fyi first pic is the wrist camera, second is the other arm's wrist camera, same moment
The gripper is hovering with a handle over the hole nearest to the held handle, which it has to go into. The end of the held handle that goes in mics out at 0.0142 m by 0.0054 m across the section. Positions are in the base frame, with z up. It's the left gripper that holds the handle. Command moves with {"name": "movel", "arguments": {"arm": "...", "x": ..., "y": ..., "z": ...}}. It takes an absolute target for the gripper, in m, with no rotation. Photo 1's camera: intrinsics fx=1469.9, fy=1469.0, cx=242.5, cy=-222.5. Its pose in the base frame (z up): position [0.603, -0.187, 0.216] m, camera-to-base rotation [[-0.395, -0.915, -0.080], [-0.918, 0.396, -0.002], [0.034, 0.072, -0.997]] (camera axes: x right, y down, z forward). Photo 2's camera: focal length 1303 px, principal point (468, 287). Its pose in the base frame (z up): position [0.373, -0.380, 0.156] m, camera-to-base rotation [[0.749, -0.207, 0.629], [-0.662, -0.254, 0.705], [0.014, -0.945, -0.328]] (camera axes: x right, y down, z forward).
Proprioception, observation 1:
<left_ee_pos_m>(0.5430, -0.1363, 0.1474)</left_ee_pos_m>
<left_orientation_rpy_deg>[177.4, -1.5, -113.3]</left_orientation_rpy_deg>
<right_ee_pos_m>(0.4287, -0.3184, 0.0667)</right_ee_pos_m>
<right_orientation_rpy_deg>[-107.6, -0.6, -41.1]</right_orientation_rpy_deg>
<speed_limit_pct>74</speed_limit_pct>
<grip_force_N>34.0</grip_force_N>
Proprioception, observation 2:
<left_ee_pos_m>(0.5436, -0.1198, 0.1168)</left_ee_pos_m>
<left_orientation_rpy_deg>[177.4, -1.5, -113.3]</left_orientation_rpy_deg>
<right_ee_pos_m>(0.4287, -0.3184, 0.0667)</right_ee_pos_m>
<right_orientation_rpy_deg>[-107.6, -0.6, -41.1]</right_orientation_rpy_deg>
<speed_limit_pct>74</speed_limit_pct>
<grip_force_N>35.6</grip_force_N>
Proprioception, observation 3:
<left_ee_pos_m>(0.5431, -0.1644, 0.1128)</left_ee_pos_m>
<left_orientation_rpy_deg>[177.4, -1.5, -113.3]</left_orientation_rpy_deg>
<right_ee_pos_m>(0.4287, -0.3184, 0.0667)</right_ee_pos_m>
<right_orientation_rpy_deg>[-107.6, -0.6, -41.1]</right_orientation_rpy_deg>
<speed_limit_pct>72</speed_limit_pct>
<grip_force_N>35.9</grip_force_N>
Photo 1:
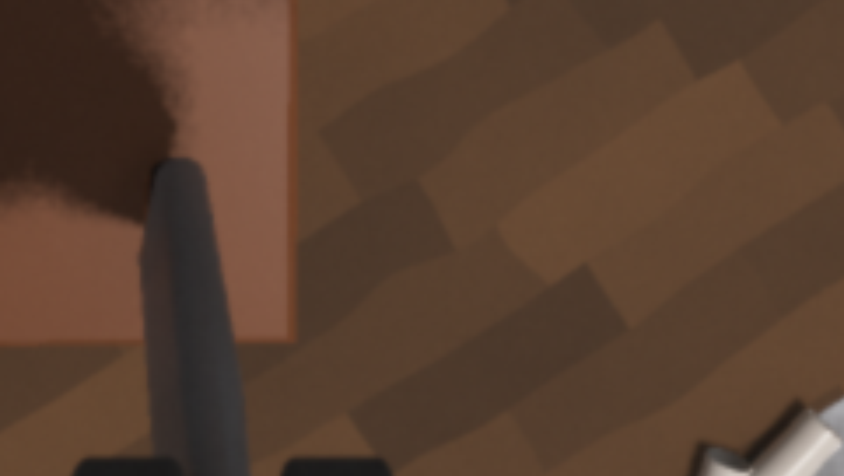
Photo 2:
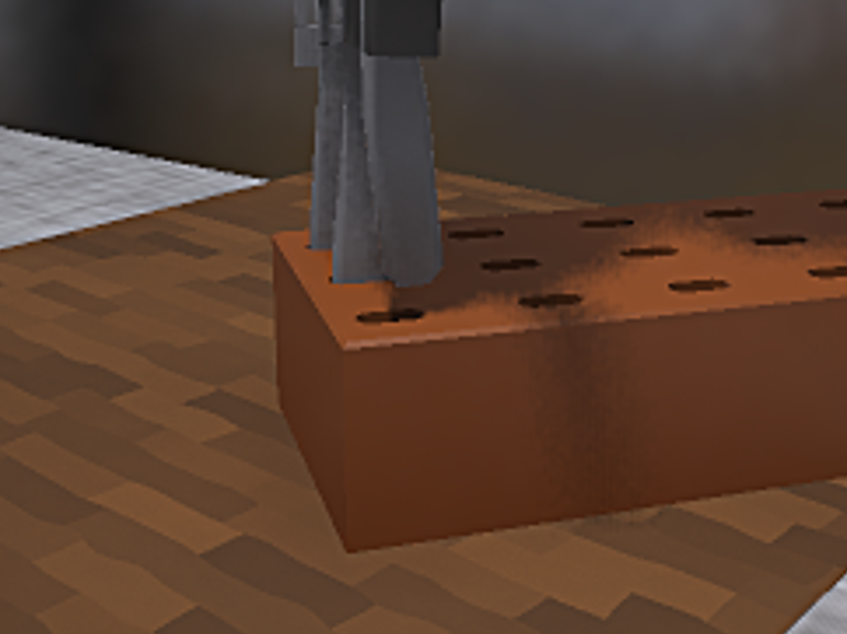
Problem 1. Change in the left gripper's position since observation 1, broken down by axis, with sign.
(0.0001, -0.0281, -0.0346)

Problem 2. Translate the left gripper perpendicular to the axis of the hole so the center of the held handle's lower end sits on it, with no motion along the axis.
{"name": "movel", "arguments": {"arm": "left", "x": 0.5376, "y": -0.1626, "z": 0.1128}}
